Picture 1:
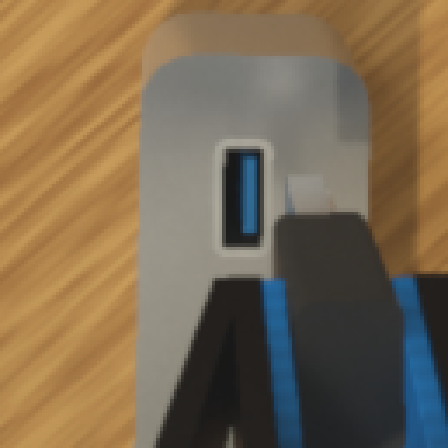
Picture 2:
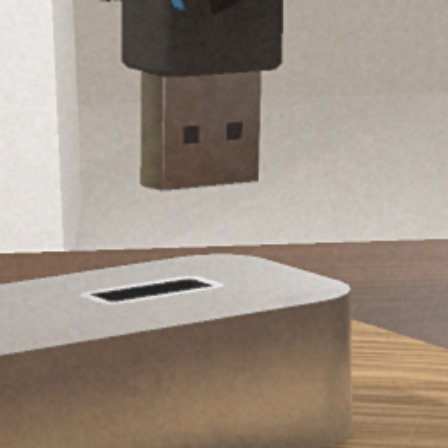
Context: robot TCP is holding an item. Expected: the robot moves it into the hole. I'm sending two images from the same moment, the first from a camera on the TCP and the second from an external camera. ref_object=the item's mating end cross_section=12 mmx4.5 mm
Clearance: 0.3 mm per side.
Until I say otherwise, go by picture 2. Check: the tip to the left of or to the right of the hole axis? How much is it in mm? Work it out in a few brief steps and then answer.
Tip at (199, 184), hole at (152, 290)
Gap along the axis ≈ 11.9 mm
Pushed straight in, it lands at (203, 297)
Its miss has a component of 50.9 px to the right
Scale that way ≈ 9.5 px/mm
Offset = 50.9 / 9.5 = 5.4 mm
=> 5.4 mm right

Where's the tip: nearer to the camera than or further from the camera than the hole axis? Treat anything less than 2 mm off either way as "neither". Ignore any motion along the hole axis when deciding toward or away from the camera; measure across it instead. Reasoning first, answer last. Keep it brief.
Picture 2: tip at (199, 184), hole at (152, 290)
Picture 1: tip at (305, 226), hole at (243, 198)
Let g be the gap along the axis, d the offset away from picture 2's camera, and s the offset to the right in picture 2
s ≈ 5.4 mm
In picture 2 it looks 10.7 mm out along the axis: 0.98 g + 0.22 d = 10.7
In picture 1 it looks 6.6 mm across the axis (right is positive): -0.78 d + 0.63 s = 6.6
Solving: g = 11.8 mm, d = -4.1 mm
=> Nearer

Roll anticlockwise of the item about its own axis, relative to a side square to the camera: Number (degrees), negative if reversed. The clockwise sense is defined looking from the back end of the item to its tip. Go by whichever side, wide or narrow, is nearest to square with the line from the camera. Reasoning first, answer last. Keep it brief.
Across its tip, its midline runs from (150, 189) to (248, 180)
Square to the camera, that would run from (141, 183) to (257, 185)
So it's rolled about 33° anticlockwise
=> 33
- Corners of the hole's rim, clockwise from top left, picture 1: (223, 147), (264, 148), (262, 248), (221, 247)
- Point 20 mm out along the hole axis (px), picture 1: (254, 286)
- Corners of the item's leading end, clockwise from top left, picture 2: (138, 186), (236, 176), (260, 183), (162, 193)
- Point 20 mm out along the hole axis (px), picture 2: (145, 101)
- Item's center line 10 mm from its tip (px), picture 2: (201, 87)
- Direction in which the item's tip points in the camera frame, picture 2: [-0.02, 0.96, 0.29]
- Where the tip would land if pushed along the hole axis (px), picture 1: (294, 178)

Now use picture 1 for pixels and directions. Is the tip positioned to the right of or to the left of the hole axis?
Right

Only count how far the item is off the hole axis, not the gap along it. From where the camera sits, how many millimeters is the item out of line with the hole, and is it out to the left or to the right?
6.7 mm, to the right

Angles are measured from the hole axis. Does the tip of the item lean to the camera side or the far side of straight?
It leans to the far side, by 2°.
